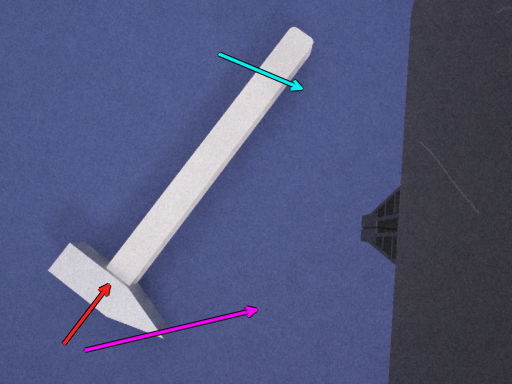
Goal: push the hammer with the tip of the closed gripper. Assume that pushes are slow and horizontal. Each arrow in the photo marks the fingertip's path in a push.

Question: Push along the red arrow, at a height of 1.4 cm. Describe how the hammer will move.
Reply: It slides along with almost no turn.
